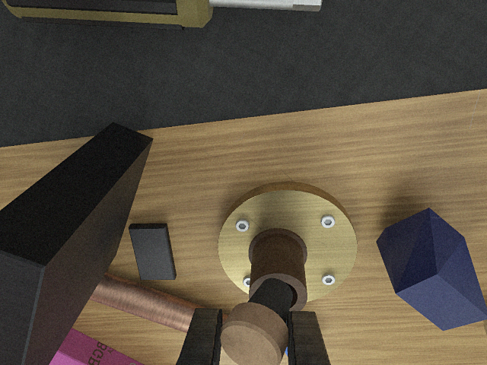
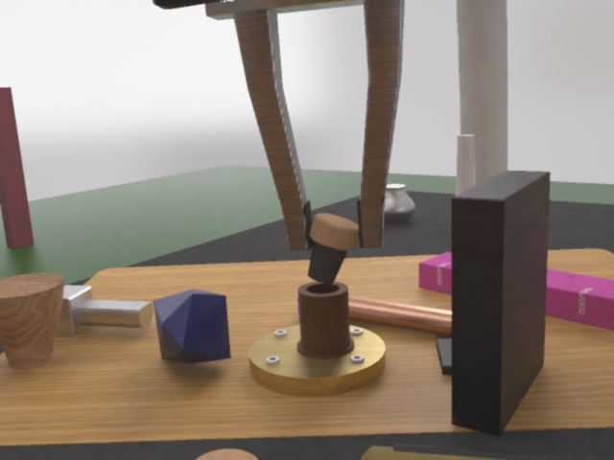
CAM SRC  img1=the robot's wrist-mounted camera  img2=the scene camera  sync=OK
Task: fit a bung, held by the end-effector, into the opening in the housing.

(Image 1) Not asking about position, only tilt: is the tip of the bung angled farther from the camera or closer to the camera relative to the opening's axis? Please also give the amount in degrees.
Closer, 1 degree

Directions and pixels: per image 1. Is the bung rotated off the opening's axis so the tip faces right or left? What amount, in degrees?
Right, 19 degrees

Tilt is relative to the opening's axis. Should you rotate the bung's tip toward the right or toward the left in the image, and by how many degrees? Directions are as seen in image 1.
Toward the left, 19°

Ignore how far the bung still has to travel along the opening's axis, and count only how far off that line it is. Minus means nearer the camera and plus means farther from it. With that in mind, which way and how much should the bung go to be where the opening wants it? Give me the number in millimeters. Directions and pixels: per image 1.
+10.2 mm

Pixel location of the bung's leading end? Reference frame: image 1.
[276, 291]

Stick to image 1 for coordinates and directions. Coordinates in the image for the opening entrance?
[277, 296]

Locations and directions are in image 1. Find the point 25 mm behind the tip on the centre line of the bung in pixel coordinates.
[252, 340]

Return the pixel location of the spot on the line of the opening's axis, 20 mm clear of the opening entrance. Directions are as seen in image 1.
[278, 334]

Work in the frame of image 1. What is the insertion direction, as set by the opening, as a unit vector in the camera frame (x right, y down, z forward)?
[0.08, -0.44, 0.90]

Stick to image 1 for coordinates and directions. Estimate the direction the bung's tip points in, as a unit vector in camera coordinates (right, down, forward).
[0.40, -0.43, 0.81]

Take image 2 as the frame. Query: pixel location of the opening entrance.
[322, 288]

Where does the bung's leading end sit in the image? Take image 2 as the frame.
[320, 278]

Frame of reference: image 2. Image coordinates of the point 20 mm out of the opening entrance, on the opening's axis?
[321, 248]

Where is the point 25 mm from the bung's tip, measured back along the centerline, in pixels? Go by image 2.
[336, 228]

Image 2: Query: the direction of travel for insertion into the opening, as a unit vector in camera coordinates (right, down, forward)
[0.05, 0.97, 0.22]

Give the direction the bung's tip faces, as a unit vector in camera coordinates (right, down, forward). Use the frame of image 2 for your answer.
[-0.28, 0.93, 0.24]

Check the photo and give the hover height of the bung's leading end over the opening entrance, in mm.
8.4 mm

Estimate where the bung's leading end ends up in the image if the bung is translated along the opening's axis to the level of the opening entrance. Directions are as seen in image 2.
[321, 295]

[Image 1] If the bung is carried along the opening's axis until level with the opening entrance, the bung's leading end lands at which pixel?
[276, 277]
